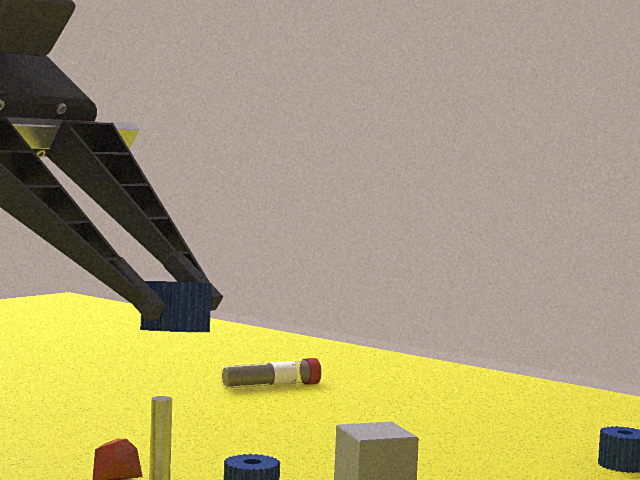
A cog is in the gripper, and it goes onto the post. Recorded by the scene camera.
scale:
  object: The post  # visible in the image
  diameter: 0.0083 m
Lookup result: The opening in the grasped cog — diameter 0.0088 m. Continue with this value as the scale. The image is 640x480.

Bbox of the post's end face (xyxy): [151, 396, 172, 400]
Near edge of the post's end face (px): (161, 401)
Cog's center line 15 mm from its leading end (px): (176, 292)
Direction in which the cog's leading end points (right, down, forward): [-0.04, 1.00, -0.06]
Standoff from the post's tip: 27.0 mm
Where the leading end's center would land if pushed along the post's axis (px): (173, 399)
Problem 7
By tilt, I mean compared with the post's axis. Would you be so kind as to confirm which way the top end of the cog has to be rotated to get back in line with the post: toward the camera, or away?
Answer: Toward
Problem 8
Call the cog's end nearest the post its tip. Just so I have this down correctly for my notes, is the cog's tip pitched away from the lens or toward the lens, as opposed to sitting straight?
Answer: Toward
